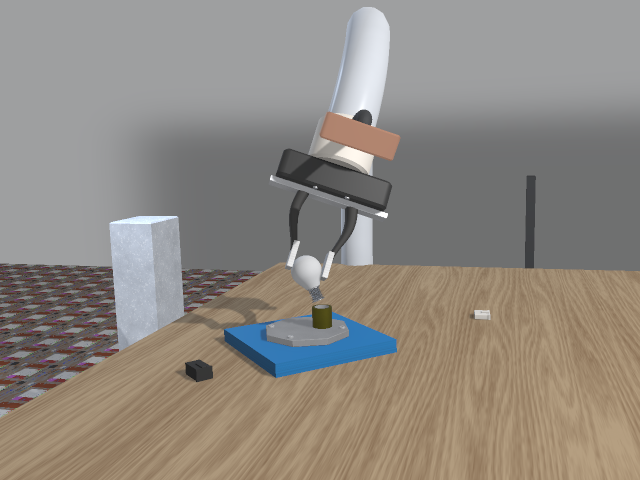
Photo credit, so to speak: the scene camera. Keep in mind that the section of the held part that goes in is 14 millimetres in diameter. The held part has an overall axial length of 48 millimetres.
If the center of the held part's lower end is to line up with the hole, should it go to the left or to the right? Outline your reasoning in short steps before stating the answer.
Lower end at [318, 300], hole at [321, 306]
Gap along the axis ≈ 7.0 mm
Pushed straight in, it lands at [318, 307]
Its miss has a component of 3.1 px to the left
Scale that way ≈ 0.99 px/mm
Offset = 3.1 / 0.99 = 3.1 mm
So: Right
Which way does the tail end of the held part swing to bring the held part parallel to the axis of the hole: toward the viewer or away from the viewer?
Toward
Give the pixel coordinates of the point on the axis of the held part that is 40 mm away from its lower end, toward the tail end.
[303, 263]
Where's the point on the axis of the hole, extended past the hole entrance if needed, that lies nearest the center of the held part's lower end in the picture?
[321, 299]
